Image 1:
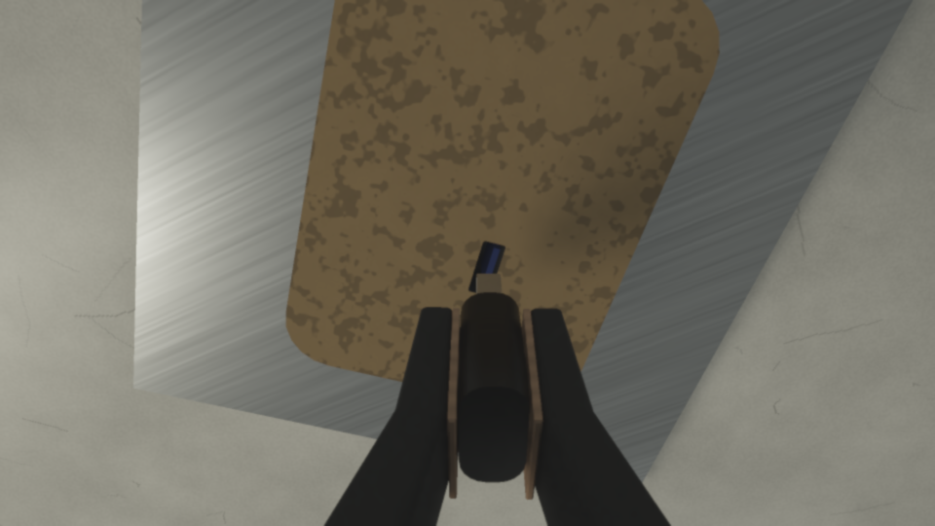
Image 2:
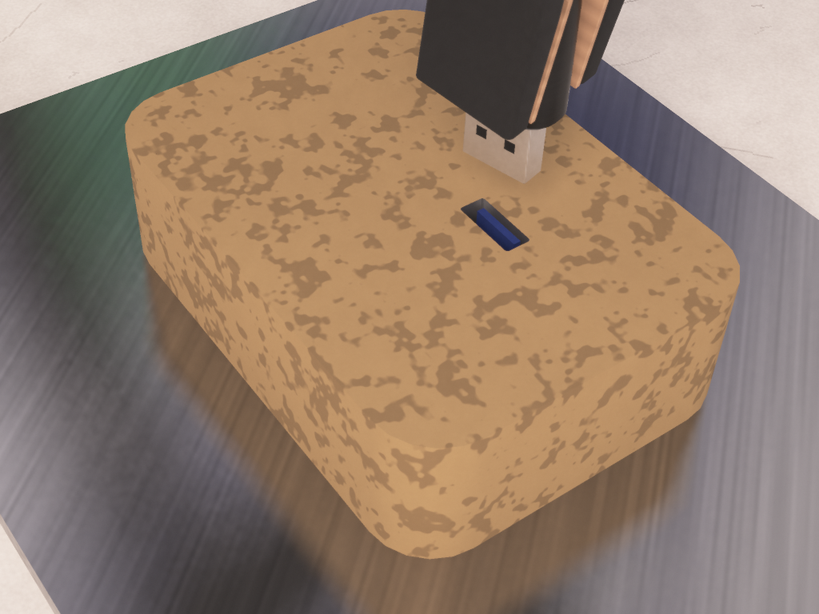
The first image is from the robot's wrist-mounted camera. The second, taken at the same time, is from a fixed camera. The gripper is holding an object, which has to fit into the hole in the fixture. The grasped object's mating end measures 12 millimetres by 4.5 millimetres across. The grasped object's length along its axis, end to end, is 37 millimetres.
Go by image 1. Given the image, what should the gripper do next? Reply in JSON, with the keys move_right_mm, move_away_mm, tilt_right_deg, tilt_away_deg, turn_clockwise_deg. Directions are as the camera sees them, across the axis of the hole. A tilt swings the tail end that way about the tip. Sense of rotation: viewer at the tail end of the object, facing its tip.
{"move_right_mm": 0.0, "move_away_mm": 0.0, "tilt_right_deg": 0, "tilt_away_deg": 0, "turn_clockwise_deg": 15}
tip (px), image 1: x=487, y=300
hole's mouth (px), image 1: x=486, y=269
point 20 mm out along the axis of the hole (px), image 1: x=488, y=320
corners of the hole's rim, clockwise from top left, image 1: x=483, y=240, x=506, y=246, x=489, y=296, x=467, y=291
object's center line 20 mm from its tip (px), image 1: x=490, y=363
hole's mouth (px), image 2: x=494, y=224
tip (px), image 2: x=501, y=161
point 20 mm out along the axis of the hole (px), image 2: x=504, y=125
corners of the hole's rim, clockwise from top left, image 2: x=459, y=208, x=483, y=197, x=530, y=240, x=506, y=252
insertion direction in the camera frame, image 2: [-0.03, 0.70, 0.72]
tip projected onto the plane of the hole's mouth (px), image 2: x=494, y=224
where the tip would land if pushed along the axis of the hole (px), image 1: x=486, y=269
